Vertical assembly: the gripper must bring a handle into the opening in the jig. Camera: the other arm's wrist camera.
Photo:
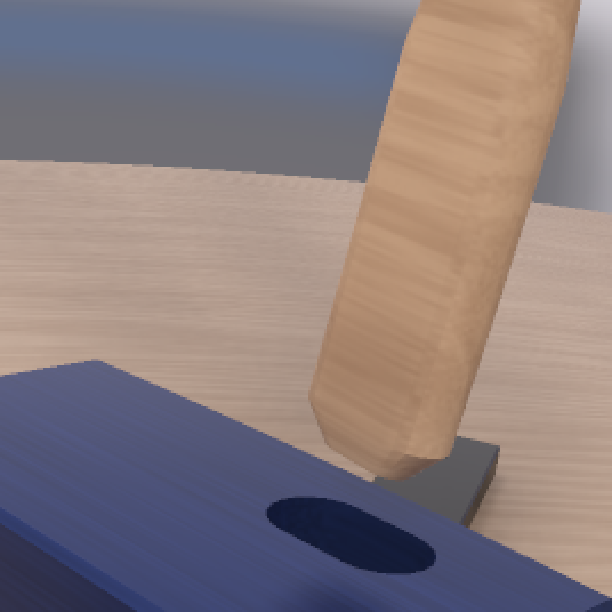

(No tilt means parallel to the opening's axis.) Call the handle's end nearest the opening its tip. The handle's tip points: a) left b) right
a
